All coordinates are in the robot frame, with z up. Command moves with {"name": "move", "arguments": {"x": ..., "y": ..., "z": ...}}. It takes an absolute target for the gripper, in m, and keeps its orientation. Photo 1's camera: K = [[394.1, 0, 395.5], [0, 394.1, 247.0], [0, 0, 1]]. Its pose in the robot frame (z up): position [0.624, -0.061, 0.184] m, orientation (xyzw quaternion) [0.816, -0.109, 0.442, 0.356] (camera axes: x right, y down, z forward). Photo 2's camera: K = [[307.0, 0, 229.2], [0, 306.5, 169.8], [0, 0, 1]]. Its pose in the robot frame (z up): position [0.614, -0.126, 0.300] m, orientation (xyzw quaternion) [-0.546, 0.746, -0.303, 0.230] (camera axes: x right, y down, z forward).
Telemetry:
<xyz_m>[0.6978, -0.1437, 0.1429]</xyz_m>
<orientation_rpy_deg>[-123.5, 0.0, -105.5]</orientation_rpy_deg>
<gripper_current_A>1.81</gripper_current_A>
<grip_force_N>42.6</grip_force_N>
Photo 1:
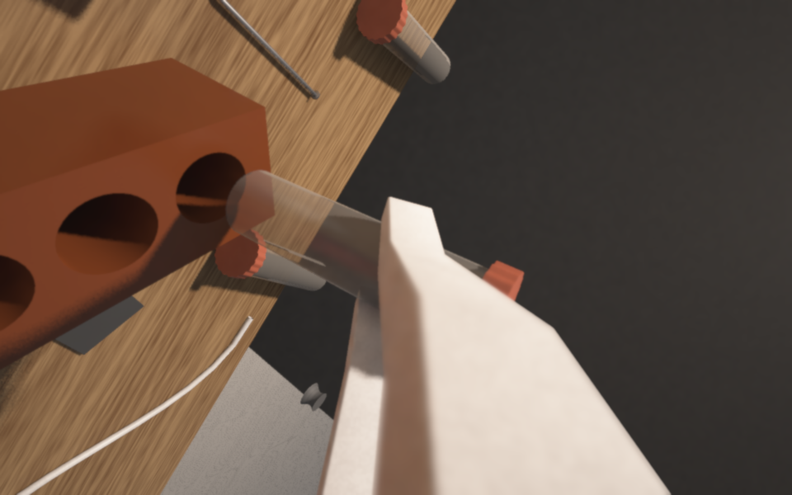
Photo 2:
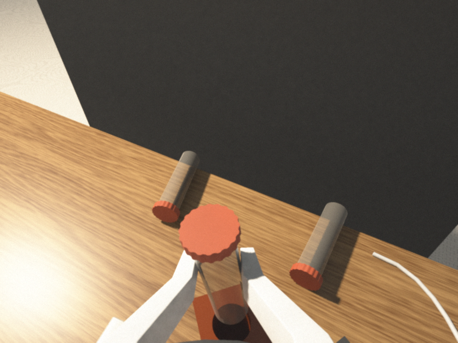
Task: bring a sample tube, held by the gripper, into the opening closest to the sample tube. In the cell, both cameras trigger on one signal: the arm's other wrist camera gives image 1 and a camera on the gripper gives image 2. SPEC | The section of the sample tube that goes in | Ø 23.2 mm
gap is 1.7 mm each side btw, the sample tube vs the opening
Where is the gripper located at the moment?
[0.6978, -0.1437, 0.1429]

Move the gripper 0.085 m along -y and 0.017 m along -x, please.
{"name": "move", "arguments": {"x": 0.6808, "y": -0.2287, "z": 0.1429}}

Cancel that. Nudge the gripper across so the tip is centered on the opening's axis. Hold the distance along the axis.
{"name": "move", "arguments": {"x": 0.6919, "y": -0.1419, "z": 0.1429}}

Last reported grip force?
42.6 N
